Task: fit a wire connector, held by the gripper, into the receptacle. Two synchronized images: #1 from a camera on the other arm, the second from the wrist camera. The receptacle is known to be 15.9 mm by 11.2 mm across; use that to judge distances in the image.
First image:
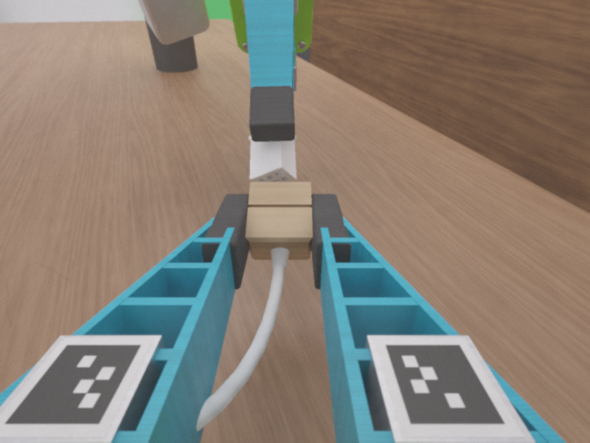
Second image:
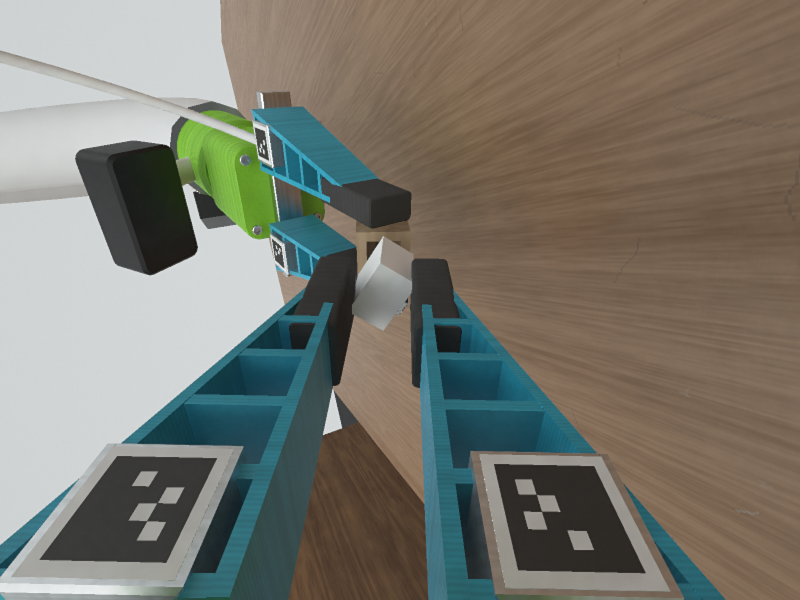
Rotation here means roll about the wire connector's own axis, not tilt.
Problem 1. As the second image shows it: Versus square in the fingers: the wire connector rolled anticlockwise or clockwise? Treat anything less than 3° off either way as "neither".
clockwise
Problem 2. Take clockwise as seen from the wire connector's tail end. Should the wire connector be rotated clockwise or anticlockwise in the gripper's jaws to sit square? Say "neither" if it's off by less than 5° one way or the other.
anticlockwise
